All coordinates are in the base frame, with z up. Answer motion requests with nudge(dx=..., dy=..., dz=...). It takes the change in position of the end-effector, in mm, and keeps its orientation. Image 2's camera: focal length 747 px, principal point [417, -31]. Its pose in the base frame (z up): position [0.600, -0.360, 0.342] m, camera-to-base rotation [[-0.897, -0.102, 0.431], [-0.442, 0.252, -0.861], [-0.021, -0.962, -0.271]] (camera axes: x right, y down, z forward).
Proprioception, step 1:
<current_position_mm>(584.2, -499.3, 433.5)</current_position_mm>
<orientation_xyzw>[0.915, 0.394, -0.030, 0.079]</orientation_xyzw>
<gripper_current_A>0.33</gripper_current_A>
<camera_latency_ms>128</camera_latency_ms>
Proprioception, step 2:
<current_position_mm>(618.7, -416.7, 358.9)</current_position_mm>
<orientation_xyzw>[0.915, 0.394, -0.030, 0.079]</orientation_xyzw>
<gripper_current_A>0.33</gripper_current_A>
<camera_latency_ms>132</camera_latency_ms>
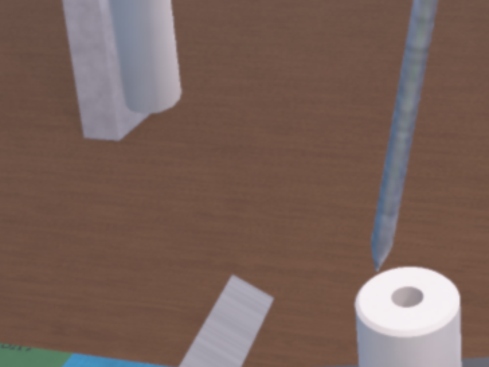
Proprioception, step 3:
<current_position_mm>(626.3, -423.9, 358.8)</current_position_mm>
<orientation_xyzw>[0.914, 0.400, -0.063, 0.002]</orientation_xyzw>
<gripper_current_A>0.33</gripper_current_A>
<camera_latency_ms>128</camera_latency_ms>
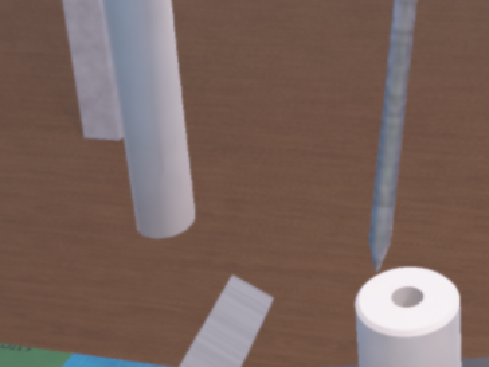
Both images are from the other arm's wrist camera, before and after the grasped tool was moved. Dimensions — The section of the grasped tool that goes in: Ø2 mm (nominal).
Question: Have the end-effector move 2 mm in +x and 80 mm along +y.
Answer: nudge(dx=2.0, dy=80.0, dz=0.0)
